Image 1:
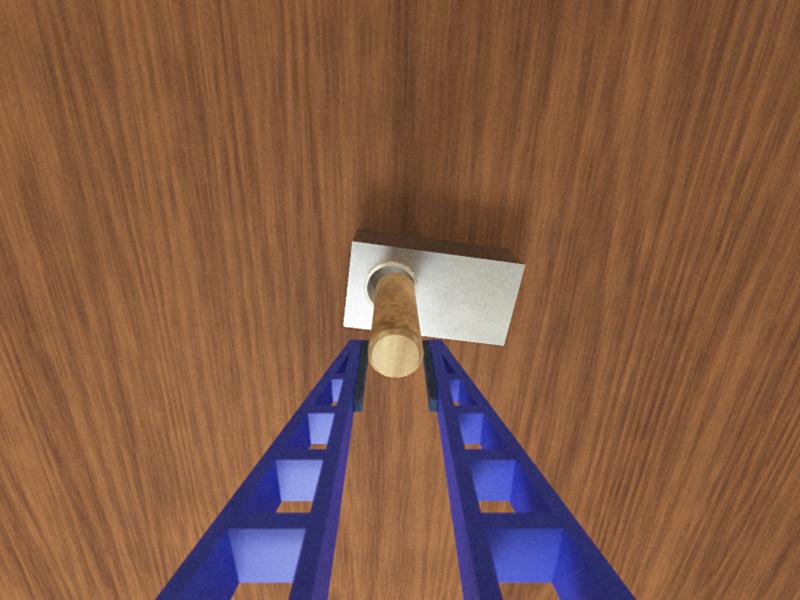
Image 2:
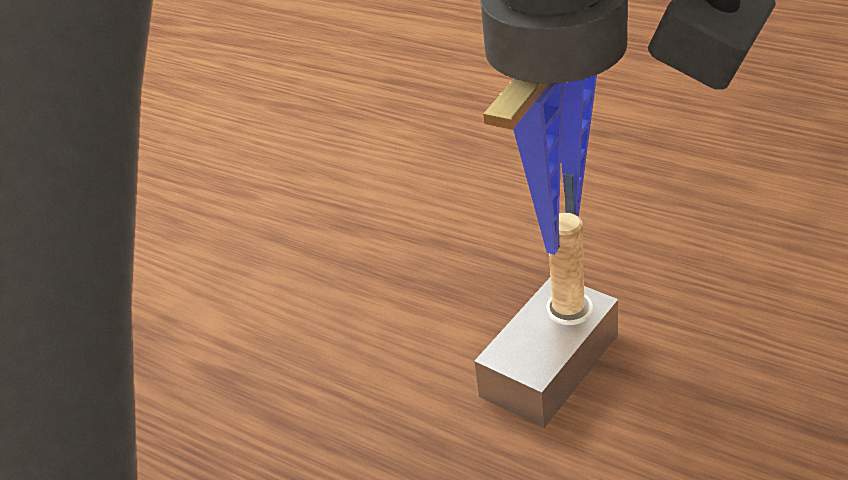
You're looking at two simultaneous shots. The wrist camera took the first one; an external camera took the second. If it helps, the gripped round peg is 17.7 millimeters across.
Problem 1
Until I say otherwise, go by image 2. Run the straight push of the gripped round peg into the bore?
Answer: Not yet. Shift the gripped round peg 1.9 mm away from the camera. Then push it straight in.
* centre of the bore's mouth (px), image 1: (390, 288)
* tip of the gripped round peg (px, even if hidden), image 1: (395, 290)
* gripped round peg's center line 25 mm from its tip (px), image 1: (395, 312)
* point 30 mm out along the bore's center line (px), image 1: (390, 315)
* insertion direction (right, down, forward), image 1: [0.00, -0.36, 0.93]
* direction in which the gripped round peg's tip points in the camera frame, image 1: [0.00, -0.36, 0.93]
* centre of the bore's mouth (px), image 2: (569, 306)
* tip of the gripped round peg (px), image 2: (568, 305)
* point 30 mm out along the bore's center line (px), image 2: (567, 265)
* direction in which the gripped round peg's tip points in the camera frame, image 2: [0.12, 0.76, 0.63]
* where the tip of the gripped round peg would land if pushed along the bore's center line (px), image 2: (568, 308)
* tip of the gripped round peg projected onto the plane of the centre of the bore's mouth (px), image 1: (395, 288)

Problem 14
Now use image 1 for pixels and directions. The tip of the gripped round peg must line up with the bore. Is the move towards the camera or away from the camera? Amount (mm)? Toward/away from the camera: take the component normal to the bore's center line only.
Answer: 0.2 mm away

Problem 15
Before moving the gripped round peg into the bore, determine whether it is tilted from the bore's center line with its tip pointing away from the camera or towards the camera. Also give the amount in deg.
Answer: 0 degrees
